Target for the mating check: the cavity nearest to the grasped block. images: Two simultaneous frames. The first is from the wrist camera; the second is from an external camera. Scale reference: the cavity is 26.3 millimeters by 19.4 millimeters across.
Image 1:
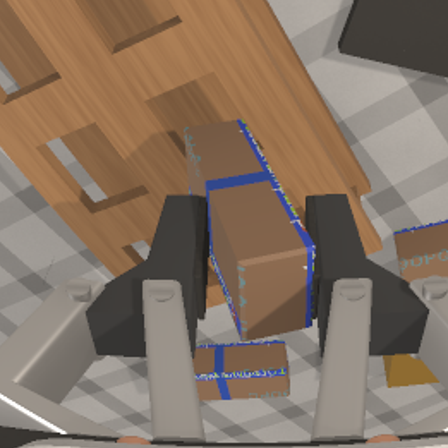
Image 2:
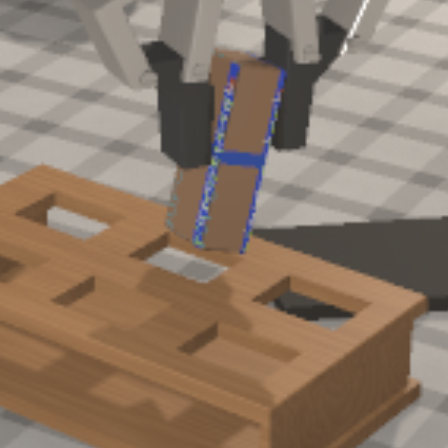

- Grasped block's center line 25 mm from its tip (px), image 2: (223, 152)
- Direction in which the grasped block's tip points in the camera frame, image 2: [-0.21, 0.97, 0.10]
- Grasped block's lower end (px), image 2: (204, 241)
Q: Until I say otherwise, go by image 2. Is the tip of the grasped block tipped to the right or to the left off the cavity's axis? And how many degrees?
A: 10.3° left
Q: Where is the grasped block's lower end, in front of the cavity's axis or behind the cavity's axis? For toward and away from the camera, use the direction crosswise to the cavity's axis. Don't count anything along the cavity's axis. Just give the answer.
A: In front
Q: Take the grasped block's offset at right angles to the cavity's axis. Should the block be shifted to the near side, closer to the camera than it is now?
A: No
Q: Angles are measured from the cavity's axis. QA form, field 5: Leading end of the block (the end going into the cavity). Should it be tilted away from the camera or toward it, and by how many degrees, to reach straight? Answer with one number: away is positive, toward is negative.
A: 14.0°
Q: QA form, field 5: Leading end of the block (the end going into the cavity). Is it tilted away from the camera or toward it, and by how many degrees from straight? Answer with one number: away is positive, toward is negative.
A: -14.0°
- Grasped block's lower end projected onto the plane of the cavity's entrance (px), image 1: (216, 142)
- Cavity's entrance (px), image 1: (205, 125)
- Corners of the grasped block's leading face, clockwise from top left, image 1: (186, 128), (239, 120), (241, 188), (192, 196)
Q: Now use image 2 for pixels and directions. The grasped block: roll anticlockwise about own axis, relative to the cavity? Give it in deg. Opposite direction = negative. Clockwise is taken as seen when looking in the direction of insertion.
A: -26.9
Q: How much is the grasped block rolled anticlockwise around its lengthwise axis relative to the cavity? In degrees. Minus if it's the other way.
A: -26.9
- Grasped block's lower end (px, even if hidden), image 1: (215, 159)
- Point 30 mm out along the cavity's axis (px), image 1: (197, 209)
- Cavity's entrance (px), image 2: (186, 257)
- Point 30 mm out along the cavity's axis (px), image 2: (189, 156)
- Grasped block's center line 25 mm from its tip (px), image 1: (241, 218)
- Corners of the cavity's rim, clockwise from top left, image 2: (127, 255), (168, 231), (245, 258), (205, 283)
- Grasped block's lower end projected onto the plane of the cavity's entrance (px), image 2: (203, 263)
